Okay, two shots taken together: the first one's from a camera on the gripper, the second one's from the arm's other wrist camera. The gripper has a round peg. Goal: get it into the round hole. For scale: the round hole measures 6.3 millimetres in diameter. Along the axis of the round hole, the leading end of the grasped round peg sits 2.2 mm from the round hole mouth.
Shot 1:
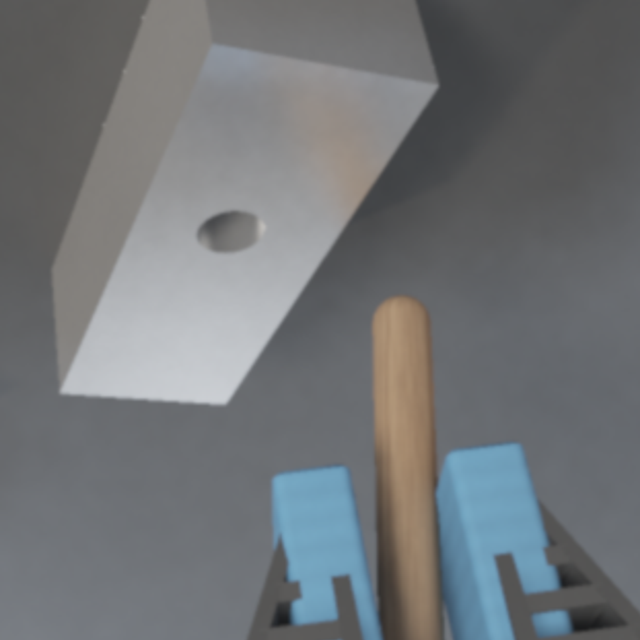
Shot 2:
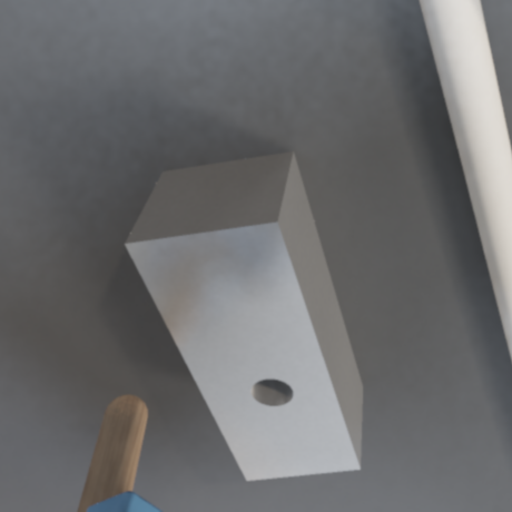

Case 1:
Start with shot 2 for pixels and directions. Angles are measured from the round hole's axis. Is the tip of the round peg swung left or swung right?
It's swung left.

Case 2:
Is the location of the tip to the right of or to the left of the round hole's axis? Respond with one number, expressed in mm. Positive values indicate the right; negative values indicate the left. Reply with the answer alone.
-19.4

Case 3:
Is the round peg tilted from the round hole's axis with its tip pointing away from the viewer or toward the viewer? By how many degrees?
Away, 7°

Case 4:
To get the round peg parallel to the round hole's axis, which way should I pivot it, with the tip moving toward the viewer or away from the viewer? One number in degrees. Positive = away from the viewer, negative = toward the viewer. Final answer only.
-7
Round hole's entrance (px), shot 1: [230, 232]
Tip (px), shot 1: [401, 300]
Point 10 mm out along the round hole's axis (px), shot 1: [244, 324]
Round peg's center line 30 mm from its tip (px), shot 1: [409, 584]
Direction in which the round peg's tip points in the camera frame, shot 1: [0.04, -0.88, 0.48]
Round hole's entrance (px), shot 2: [272, 392]
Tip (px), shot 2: [129, 400]
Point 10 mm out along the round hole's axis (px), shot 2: [261, 453]
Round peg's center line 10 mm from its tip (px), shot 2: [115, 459]
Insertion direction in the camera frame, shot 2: [0.00, -0.56, 0.83]
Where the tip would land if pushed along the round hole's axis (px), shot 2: [134, 387]
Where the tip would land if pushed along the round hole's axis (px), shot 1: [396, 282]
